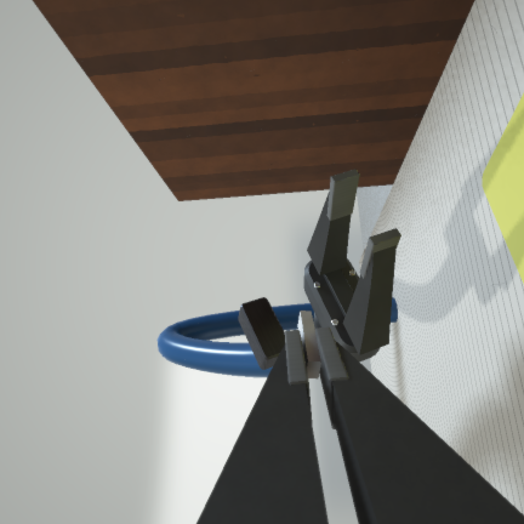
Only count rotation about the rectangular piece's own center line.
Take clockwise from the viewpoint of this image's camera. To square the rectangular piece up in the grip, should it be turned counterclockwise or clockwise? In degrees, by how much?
Counterclockwise, 11°
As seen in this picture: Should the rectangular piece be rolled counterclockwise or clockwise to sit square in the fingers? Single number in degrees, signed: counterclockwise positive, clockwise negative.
11
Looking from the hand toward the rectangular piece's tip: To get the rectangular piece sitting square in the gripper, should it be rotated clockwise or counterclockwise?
Counterclockwise
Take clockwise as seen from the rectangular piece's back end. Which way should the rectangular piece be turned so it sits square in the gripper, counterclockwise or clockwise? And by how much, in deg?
Counterclockwise, 11°
